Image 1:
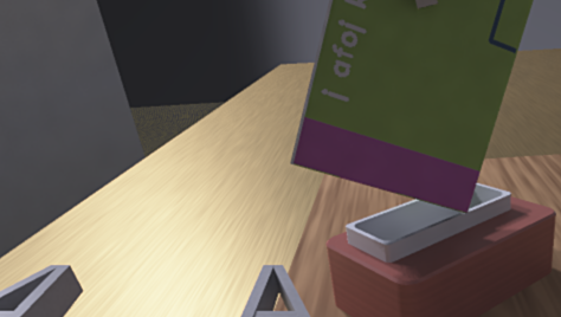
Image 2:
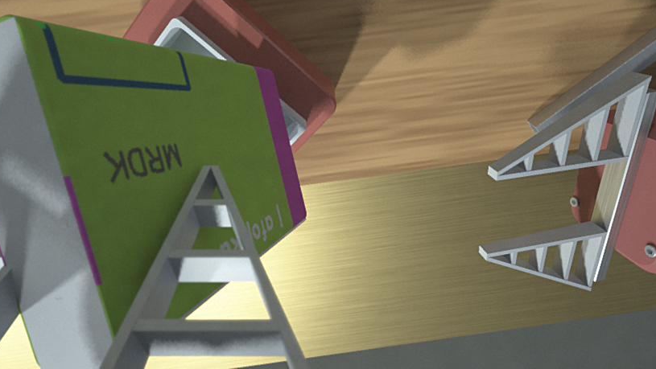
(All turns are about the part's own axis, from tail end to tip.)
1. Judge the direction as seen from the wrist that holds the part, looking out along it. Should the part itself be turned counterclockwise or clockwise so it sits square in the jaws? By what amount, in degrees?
clockwise, 13 degrees
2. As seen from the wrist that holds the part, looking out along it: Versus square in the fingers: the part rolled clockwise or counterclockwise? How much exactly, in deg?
counterclockwise, 13 degrees
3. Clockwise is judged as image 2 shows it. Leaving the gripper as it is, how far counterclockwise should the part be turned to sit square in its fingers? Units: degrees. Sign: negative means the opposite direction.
-13
